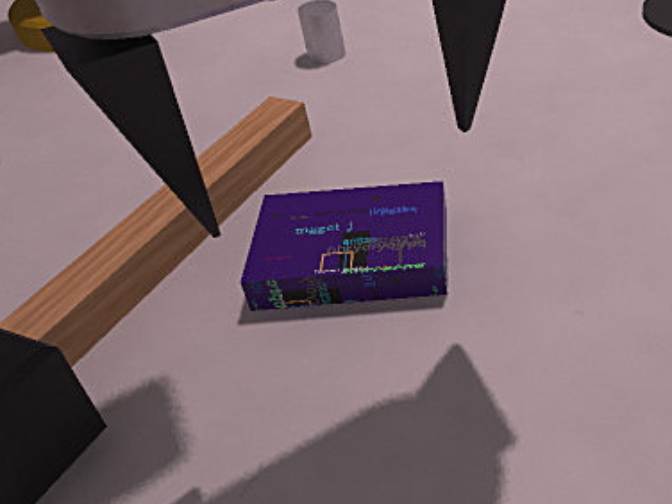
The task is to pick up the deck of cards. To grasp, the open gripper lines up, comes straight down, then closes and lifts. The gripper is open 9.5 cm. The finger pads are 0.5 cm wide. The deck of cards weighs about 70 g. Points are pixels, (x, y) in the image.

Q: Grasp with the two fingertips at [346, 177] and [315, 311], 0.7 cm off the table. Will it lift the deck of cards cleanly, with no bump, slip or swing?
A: Yes
